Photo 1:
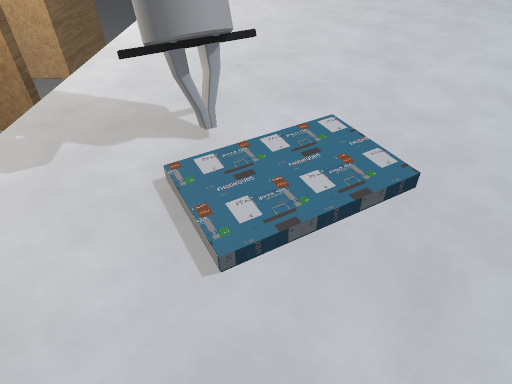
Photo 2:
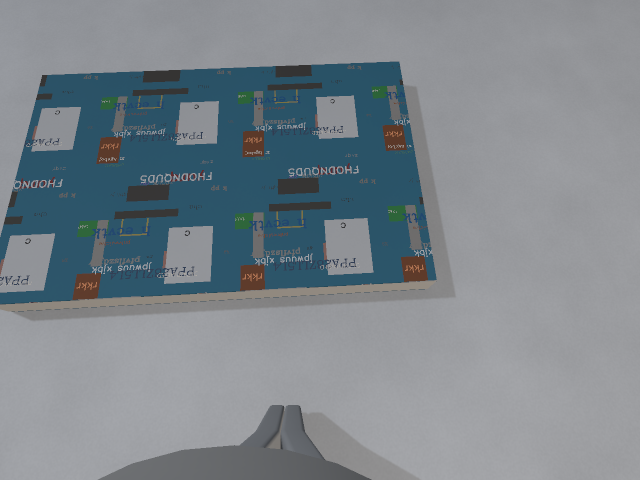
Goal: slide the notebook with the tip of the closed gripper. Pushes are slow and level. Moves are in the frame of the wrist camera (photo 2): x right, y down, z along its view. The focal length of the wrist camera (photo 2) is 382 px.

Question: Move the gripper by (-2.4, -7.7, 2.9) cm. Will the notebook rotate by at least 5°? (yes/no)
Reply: no

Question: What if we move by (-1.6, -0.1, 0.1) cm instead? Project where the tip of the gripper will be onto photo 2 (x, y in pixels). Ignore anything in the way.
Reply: (235, 434)
